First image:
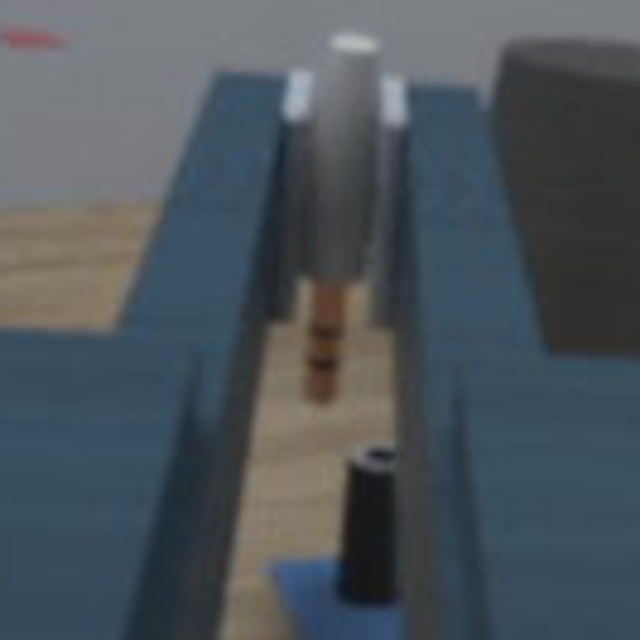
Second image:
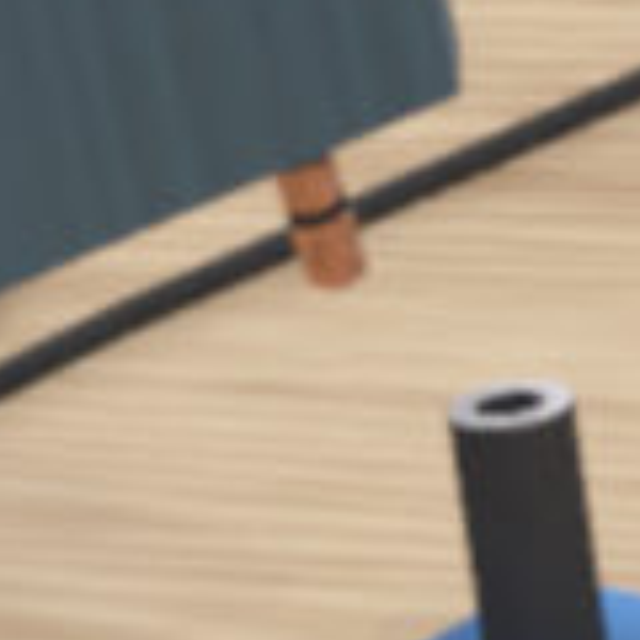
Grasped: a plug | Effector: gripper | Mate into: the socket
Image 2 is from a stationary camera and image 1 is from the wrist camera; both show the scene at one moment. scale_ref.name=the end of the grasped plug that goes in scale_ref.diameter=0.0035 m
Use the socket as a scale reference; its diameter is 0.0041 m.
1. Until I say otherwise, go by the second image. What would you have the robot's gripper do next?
Swing the plug's tail end 8° right and 5° away from the camera, pivoting on its leading end. Move the plug 8.2 mm right and 3.1 mm towards the camera. Then guide it straight in.

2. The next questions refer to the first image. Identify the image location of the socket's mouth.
(382, 455)

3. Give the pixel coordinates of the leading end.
(319, 399)

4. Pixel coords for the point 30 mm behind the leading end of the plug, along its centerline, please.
(347, 116)

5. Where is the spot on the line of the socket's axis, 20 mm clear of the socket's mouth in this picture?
(400, 267)

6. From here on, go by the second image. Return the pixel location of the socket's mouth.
(509, 404)

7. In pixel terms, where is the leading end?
(340, 280)

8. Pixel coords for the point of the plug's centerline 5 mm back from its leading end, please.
(315, 201)

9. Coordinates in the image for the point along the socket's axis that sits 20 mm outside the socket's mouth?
(459, 60)

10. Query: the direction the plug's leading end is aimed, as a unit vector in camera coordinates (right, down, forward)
[0.27, 0.89, 0.38]

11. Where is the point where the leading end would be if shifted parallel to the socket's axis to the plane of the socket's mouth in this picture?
(360, 407)

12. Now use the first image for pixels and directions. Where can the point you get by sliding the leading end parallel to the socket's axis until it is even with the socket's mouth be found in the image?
(312, 472)
